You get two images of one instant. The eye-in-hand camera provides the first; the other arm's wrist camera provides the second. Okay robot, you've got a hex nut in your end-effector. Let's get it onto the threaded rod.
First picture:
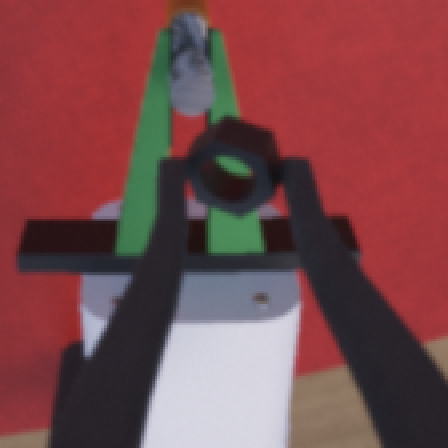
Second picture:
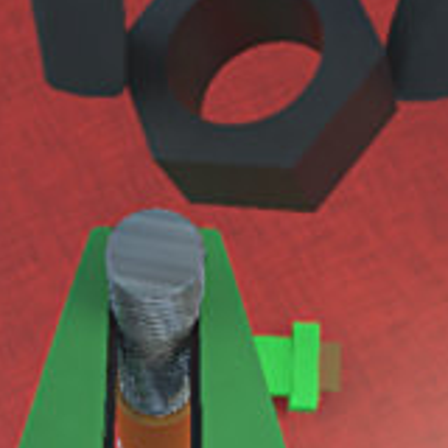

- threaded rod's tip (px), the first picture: (192, 97)
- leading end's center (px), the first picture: (240, 152)
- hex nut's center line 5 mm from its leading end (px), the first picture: (233, 168)
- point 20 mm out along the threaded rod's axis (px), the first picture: (194, 143)
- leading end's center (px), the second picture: (270, 107)
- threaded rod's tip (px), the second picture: (155, 250)
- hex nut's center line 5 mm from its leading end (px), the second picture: (254, 74)
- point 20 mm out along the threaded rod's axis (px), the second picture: (154, 132)
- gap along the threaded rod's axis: 24 mm
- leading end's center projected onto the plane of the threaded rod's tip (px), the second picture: (244, 251)
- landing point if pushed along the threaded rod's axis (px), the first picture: (231, 97)
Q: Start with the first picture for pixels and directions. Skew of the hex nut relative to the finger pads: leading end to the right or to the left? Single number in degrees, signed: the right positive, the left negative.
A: +19.0
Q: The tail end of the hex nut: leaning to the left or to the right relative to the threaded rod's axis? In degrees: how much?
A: left, 19.8°
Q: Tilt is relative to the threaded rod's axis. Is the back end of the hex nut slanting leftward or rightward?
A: It slants leftward.
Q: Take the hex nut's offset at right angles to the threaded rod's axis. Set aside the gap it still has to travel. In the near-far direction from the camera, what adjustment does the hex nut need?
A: Move it nearer the camera.
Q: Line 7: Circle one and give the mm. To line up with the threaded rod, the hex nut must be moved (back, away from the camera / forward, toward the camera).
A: Forward, toward the camera, 1 mm
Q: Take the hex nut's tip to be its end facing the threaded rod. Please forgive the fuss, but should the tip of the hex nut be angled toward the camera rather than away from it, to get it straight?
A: No
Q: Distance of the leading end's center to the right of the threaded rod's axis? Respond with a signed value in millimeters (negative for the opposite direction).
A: +8
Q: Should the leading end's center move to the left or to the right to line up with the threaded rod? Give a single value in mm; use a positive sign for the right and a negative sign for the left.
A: -8
